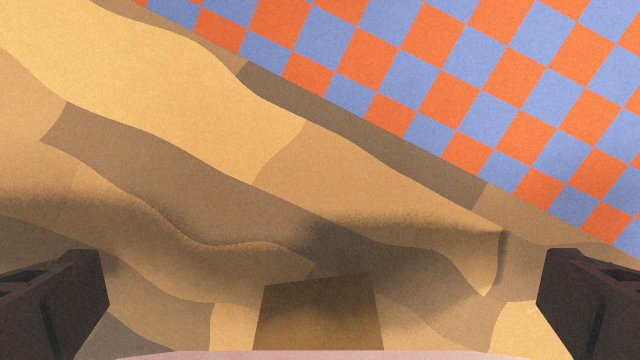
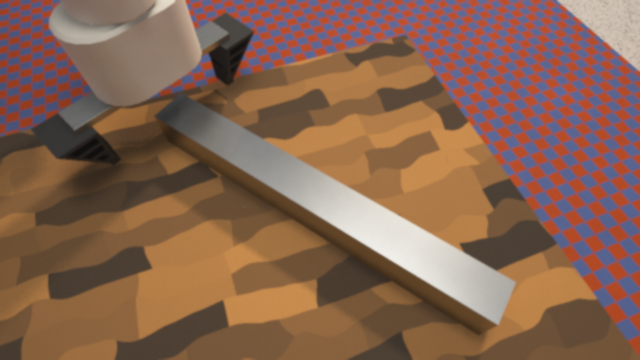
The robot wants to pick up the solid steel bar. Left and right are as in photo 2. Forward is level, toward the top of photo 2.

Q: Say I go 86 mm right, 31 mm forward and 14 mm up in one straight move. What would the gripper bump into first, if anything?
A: The solid steel bar
